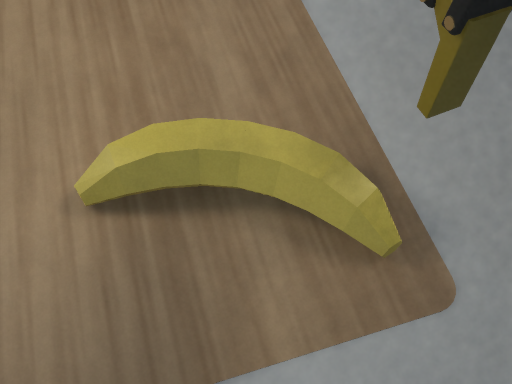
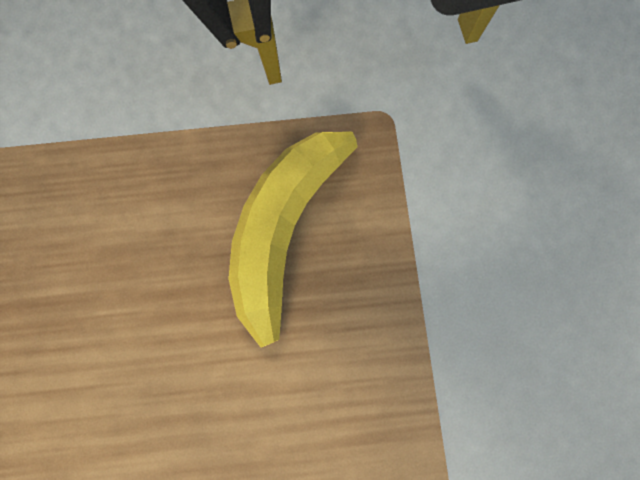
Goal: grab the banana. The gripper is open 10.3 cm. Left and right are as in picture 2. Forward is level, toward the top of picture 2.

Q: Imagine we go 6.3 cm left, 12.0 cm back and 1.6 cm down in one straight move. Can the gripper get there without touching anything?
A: Yes
